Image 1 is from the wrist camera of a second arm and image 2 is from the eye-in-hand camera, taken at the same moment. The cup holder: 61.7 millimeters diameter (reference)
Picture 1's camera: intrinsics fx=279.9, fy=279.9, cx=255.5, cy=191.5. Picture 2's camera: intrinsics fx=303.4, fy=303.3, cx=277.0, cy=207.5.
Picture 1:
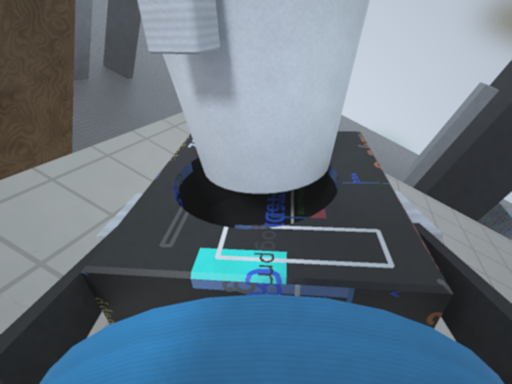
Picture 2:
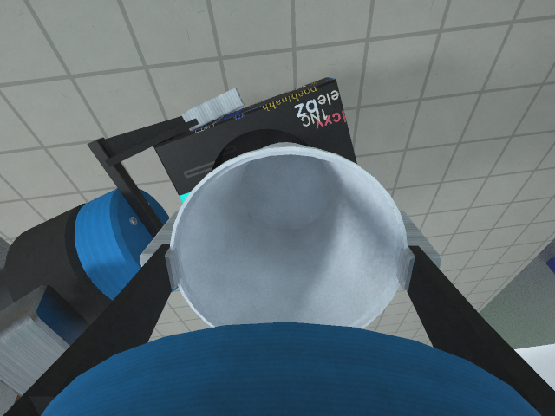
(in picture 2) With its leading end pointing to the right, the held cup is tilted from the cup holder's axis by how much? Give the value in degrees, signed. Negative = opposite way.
-1
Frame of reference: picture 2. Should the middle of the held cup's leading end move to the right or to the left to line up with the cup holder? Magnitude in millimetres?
9 mm left
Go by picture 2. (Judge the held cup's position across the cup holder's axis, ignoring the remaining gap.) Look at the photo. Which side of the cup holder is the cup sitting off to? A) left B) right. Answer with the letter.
B
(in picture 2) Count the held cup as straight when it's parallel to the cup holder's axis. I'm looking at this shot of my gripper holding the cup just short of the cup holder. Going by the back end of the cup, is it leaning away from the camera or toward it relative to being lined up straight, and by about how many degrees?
Toward the camera, 2°
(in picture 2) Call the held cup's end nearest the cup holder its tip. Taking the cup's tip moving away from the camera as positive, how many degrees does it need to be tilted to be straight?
-2°
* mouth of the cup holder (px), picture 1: (255, 175)
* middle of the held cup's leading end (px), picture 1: (265, 161)
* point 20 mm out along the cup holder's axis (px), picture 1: (253, 125)
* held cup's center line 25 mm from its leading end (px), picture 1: (262, 97)
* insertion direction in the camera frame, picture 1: [0.04, 0.84, 0.55]
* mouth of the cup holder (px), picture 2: (268, 187)
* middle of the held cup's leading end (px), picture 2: (285, 189)
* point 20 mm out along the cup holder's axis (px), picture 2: (265, 202)
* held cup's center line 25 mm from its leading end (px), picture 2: (286, 207)
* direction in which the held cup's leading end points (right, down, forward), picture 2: [0.01, -0.38, 0.92]
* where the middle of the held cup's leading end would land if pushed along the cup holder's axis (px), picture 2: (285, 187)
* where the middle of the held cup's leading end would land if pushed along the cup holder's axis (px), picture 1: (265, 165)
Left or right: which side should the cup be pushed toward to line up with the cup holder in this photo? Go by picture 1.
left
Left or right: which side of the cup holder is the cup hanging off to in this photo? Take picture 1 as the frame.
right
